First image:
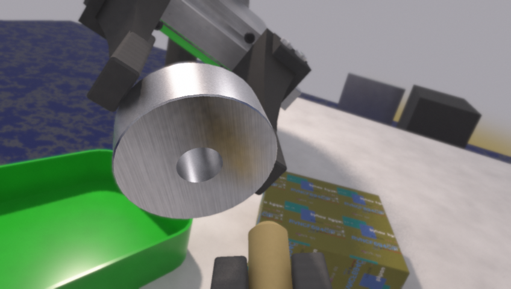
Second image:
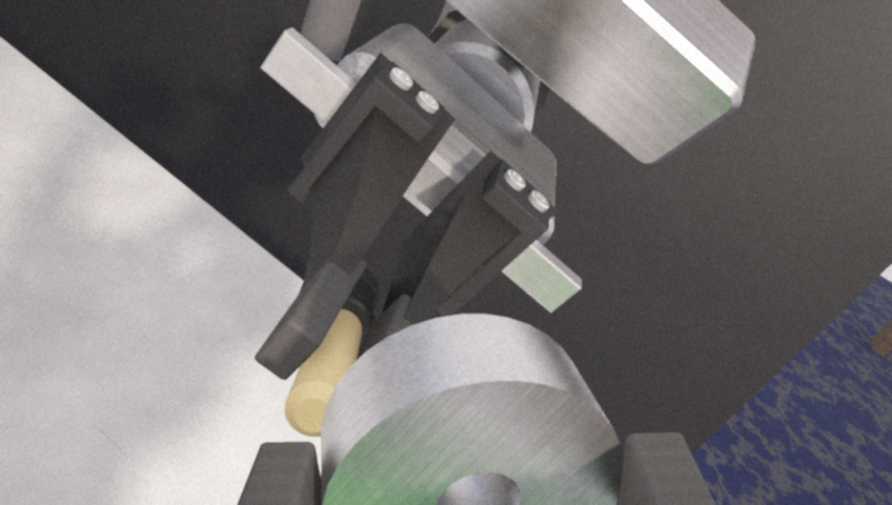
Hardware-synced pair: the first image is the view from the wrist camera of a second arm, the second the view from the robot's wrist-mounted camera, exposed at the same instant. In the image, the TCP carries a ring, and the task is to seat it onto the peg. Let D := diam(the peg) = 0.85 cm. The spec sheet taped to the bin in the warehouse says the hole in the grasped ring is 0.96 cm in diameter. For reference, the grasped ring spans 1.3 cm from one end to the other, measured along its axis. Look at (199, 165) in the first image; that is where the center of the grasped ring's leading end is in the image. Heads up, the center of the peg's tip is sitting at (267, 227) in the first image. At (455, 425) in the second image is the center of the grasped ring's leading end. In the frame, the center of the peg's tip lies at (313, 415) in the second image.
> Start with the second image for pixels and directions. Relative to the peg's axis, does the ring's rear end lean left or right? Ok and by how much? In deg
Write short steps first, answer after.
Leading end at (455, 425)
10 mm back along its center line: (473, 487)
If it were straight, that would be at (462, 470)
The difference has a component of 12.8 px right
At about 8.88 px/mm, that's 12.8 / 8.88 = 1.4 mm
Its rear end leans asin(1.4 / 10) = 8° that way, so its leading end points left
=> right, 8°
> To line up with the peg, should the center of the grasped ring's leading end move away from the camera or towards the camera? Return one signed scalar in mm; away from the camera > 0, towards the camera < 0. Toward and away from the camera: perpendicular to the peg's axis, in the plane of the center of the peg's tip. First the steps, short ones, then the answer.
The second image: leading end at (455, 425), peg at (313, 415)
The first image: leading end at (199, 165), peg at (267, 227)
Let g be the gap along the axis, d the offset away from the second image's camera, and s the offset to the right in the second image
s ≈ 18.7 mm
In the second image it looks -3.2 mm out along the axis: 0.48 g + 0.85 d - 0.19 s = -3.2
In the first image it looks 12.9 mm out along the axis: 0.86 g - 0.41 d + 0.29 s = 12.9
Solving: g = 7.0 mm, d = -3.5 mm
=> 3.5
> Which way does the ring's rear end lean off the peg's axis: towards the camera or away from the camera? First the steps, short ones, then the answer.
Leading end at (455, 425)
10 mm back along its center line: (473, 487)
If it were straight, that would be at (462, 470)
The difference has a component of 17.5 px away from the camera
At about 8.03 px/mm, that's 17.5 / 8.03 = 2.2 mm
Its rear end leans asin(2.2 / 10) = 13° that way, so its leading end points towards the camera
=> away
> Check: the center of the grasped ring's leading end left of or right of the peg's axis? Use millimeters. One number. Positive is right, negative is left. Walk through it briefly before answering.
Leading end at (455, 425), peg at (313, 415)
Gap along the axis ≈ 7.0 mm
Pushed straight on, it lands at (451, 400)
Its miss has a component of 136.6 px right
Scale that way ≈ 7.32 px/mm
Offset = 136.6 / 7.32 = 18.7 mm
=> 18.7
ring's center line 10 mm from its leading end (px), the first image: (193, 136)
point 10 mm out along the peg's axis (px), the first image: (265, 190)
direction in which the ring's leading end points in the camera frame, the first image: [0.26, 0.62, -0.74]
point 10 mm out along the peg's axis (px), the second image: (301, 455)
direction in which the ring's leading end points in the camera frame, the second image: [-0.18, -0.44, 0.88]
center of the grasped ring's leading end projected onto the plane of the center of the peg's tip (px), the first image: (196, 193)
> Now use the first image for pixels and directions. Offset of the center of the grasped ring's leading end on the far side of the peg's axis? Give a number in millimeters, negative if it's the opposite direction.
-12.2
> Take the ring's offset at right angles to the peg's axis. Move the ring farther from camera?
Yes
